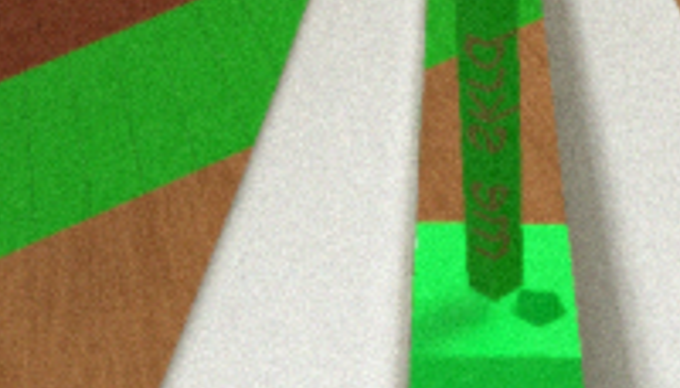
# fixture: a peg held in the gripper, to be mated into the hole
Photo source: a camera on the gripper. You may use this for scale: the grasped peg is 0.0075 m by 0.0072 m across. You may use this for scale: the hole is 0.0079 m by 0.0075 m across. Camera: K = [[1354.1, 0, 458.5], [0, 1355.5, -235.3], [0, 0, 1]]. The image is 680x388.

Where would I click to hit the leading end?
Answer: (495, 279)
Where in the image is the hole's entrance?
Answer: (538, 307)
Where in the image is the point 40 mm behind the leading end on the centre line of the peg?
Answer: (487, 35)
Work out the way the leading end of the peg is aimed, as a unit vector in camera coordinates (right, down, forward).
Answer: [0.04, 0.90, 0.43]
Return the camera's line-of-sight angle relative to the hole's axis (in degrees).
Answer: 50.5 deg
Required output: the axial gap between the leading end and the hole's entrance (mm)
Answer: 4 mm
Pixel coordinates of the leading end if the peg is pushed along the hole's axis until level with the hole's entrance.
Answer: (494, 301)
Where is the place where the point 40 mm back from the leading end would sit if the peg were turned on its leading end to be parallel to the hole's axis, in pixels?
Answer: (501, 11)
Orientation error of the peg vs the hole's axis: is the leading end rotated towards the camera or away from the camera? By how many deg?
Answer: Away, 8.0 deg
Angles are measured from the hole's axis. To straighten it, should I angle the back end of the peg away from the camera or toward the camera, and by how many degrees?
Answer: Away from the camera, 8.0 degrees
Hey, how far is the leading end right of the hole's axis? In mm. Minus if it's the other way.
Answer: -6
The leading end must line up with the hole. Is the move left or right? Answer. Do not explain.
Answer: Right
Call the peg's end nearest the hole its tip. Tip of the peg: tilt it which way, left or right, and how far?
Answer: 2.1° to the left
